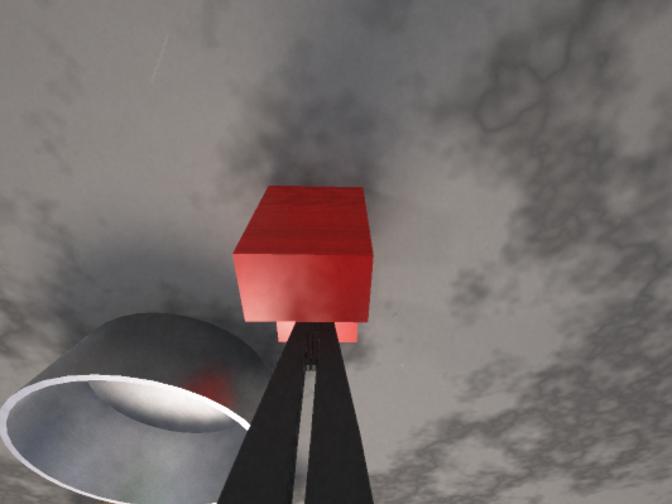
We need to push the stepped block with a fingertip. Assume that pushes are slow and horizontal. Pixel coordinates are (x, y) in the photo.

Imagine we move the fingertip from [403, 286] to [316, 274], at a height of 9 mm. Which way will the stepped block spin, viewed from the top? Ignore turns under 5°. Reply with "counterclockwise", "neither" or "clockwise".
clockwise
